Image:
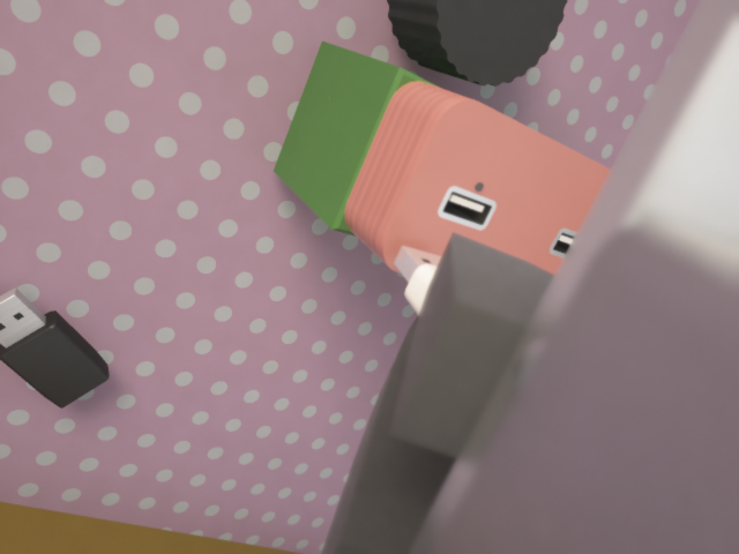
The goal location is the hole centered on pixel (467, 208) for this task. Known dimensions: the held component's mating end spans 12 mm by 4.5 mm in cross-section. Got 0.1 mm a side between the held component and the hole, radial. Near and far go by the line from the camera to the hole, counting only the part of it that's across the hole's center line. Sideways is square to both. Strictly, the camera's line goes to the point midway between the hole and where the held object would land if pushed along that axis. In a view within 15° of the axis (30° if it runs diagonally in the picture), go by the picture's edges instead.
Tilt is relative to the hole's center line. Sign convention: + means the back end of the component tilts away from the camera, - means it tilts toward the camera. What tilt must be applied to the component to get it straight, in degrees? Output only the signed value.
+5
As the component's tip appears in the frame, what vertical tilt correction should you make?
Tip tilted down
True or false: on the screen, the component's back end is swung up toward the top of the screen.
False
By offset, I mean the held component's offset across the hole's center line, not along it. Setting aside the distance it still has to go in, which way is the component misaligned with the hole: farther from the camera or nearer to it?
Nearer
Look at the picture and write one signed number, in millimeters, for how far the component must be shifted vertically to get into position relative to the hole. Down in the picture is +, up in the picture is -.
-14.7 mm
